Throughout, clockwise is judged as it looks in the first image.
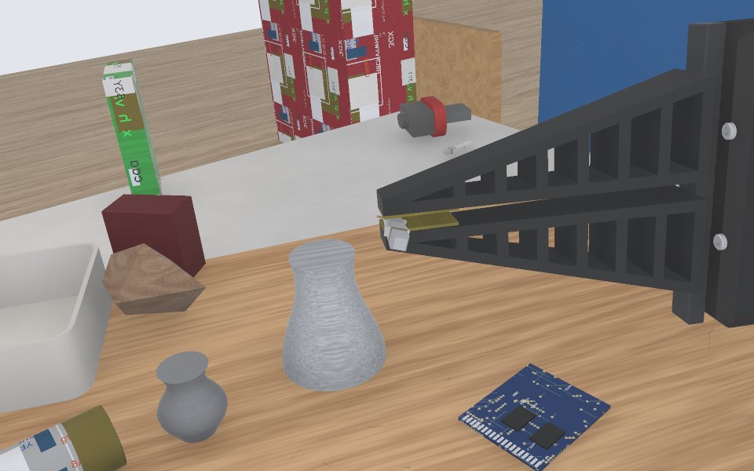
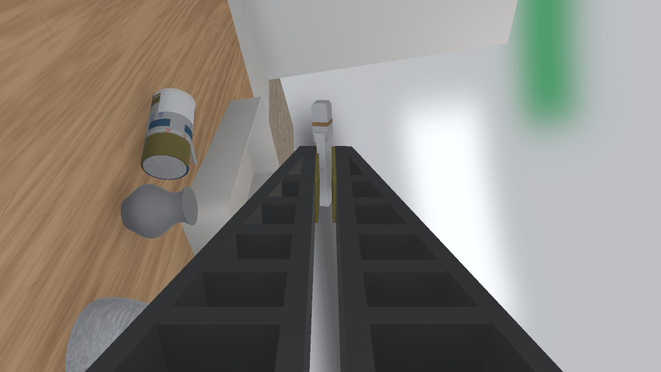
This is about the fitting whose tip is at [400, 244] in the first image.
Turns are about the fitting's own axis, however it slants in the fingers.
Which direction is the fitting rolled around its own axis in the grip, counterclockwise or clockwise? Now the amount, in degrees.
clockwise, 16.9°
